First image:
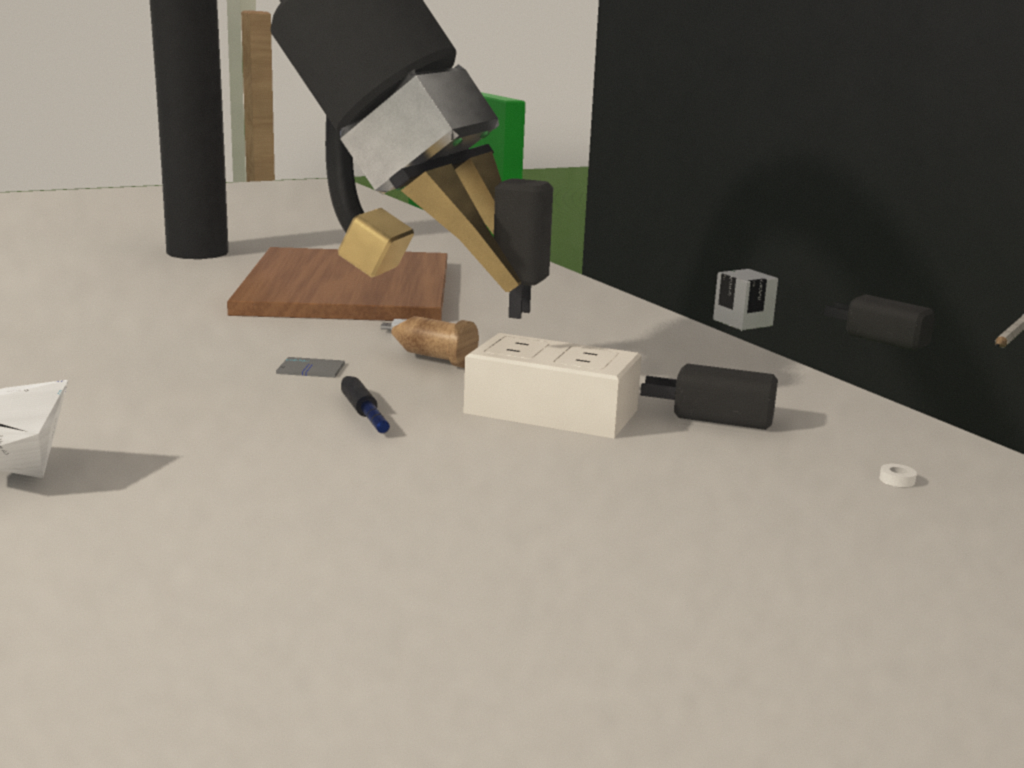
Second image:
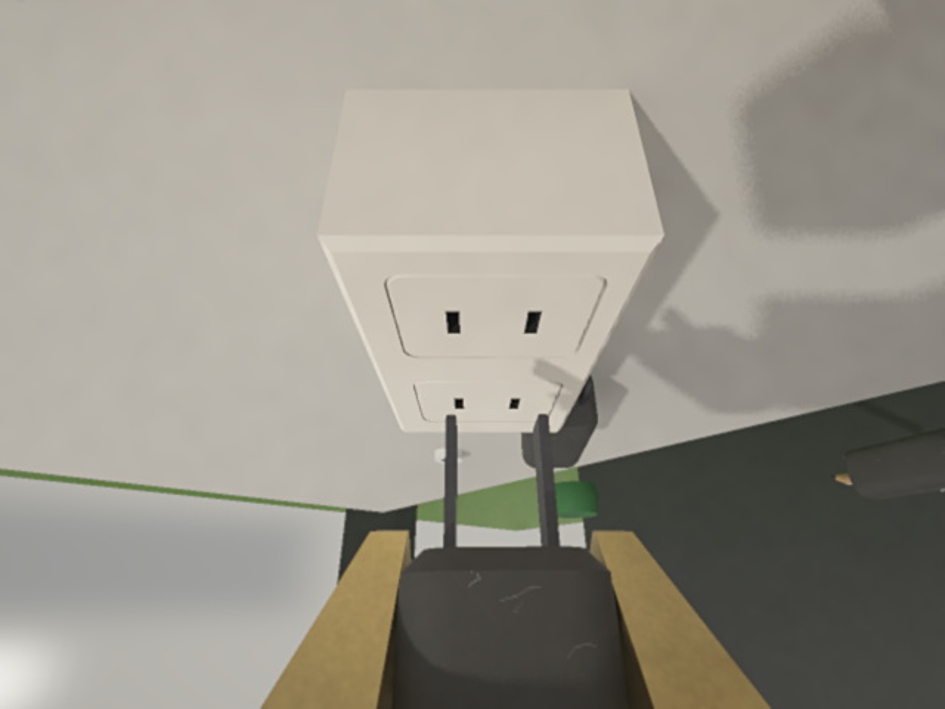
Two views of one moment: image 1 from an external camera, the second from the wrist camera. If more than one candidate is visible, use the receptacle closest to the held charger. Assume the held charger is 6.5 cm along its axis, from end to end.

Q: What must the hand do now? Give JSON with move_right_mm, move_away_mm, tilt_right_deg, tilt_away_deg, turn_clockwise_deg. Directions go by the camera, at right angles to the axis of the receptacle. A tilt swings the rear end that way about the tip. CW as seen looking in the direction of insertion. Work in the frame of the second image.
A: {"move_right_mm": -0.1, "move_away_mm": -0.1, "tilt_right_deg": -1, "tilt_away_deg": 0, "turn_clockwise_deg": 0}
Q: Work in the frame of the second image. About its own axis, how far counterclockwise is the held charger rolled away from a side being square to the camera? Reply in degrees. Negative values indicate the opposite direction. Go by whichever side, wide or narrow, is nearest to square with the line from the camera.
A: -3
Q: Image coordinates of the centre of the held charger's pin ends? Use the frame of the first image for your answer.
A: (519, 315)
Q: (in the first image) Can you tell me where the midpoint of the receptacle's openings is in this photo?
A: (517, 347)
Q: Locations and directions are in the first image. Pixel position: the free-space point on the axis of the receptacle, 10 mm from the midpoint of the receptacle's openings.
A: (518, 327)
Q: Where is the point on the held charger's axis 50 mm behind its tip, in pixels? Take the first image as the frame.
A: (523, 214)
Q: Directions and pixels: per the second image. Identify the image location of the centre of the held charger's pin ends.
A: (496, 420)
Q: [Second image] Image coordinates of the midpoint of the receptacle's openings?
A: (492, 322)
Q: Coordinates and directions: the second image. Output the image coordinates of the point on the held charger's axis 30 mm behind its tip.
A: (504, 671)
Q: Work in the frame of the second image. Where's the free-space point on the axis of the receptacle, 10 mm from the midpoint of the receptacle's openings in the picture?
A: (494, 379)
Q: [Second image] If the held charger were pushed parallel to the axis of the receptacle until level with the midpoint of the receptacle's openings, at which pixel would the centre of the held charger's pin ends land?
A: (493, 322)
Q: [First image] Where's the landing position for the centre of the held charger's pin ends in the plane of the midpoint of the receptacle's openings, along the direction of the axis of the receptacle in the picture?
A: (517, 347)
